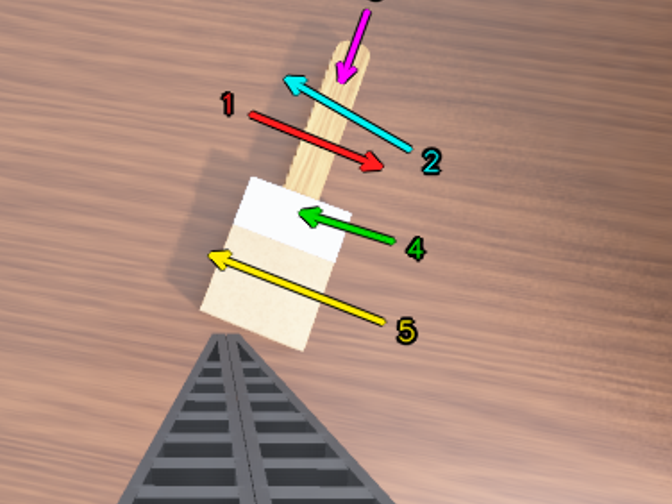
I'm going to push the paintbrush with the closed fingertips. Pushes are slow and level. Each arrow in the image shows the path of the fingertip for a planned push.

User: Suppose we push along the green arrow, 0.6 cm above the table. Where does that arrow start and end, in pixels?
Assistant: From (392, 241) to (302, 213)

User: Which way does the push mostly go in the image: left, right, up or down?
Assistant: left

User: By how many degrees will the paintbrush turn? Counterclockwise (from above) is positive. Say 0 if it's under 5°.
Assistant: 0
